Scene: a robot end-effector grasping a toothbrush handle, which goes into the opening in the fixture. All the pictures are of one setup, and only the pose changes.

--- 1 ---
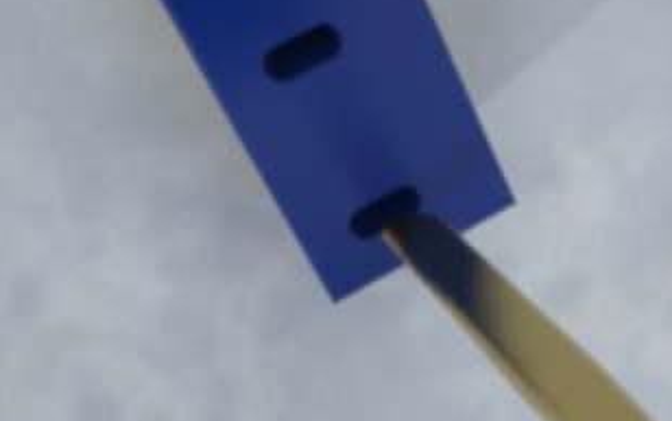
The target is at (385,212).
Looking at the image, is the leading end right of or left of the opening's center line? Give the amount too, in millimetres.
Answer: right, 3 mm
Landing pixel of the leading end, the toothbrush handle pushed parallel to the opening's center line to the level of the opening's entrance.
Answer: (402,216)
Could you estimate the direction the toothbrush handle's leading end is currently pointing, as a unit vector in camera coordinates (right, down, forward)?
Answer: [-0.33, -0.25, 0.91]
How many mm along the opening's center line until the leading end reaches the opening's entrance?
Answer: 2 mm

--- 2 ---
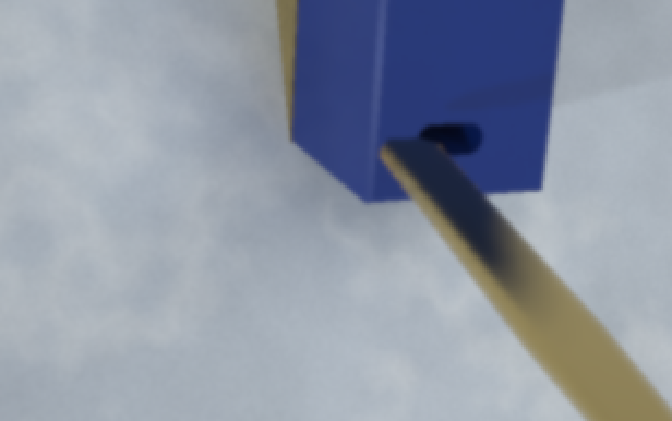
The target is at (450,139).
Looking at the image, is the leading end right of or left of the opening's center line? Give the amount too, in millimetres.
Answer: left, 12 mm
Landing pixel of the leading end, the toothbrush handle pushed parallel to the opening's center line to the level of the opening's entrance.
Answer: (378,126)
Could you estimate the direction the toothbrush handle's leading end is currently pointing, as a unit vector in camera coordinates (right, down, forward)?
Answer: [-0.33, -0.36, 0.87]
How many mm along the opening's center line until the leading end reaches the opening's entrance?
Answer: 10 mm

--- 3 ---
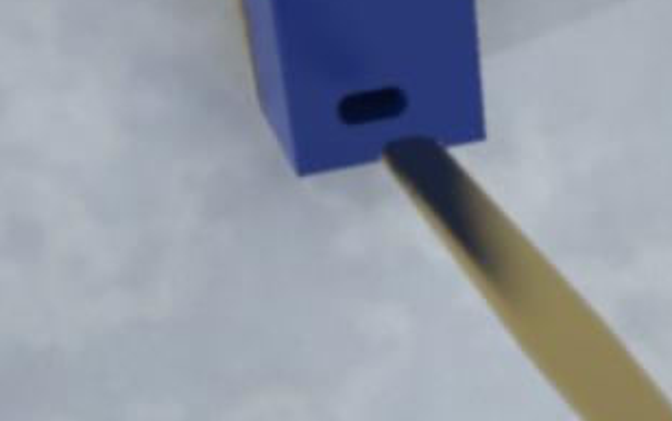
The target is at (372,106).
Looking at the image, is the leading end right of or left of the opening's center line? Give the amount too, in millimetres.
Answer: 0 mm
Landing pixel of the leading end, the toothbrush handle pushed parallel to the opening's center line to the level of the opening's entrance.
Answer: (372,106)
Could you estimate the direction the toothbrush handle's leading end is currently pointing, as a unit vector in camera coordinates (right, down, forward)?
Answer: [-0.33, -0.36, 0.87]
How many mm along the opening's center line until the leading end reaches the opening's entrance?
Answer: 19 mm

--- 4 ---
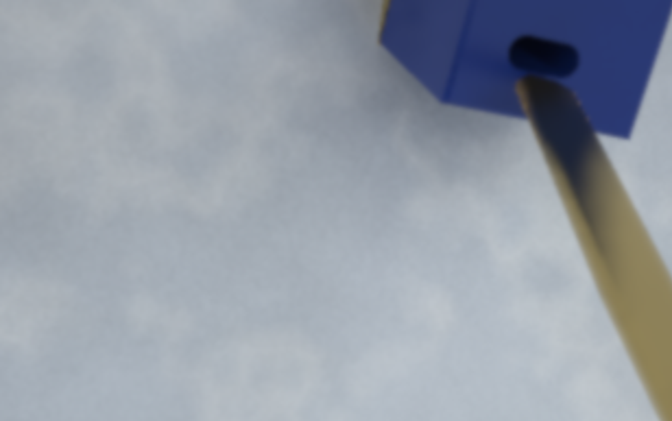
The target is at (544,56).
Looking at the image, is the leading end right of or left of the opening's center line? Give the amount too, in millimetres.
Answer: left, 1 mm
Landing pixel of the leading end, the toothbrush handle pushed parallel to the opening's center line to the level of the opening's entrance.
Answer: (536,78)
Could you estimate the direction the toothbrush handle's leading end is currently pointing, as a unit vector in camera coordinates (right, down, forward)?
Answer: [-0.12, -0.45, 0.88]
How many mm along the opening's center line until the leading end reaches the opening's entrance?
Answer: 2 mm

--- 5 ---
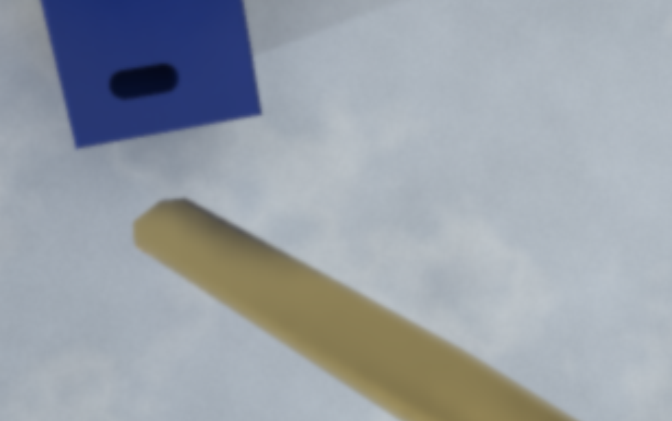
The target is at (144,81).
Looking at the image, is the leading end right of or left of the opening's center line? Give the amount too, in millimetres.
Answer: left, 4 mm
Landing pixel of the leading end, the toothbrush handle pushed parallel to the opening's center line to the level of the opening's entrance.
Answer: (127,100)
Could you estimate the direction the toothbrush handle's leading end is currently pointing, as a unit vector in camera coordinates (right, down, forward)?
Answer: [-0.66, -0.26, 0.71]
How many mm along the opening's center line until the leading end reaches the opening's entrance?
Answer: 53 mm

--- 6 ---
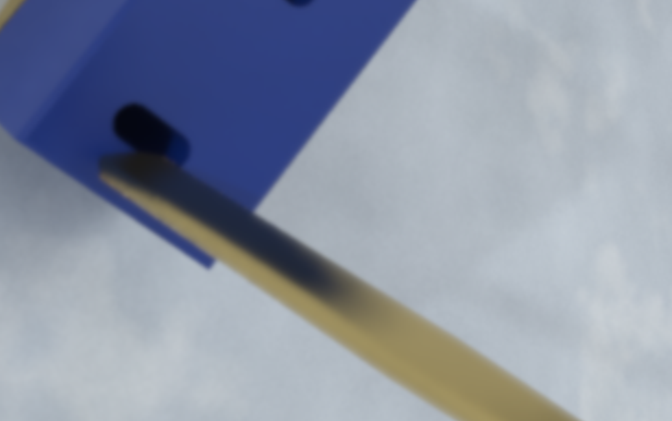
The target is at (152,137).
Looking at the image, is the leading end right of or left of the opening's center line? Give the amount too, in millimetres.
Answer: left, 5 mm
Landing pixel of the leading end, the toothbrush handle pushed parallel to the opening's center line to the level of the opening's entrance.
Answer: (116,156)
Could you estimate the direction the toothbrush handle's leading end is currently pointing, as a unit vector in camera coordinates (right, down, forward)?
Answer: [-0.68, -0.33, 0.65]
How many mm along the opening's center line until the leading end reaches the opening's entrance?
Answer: 1 mm
